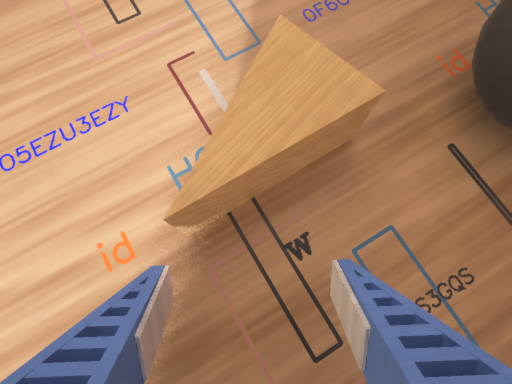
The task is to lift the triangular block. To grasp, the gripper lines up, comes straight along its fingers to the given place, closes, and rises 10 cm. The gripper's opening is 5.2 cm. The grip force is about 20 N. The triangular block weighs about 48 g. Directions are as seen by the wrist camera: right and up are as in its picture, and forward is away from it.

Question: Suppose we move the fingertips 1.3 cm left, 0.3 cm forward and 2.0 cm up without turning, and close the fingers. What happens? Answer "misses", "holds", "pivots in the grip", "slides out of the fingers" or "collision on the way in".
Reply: holds
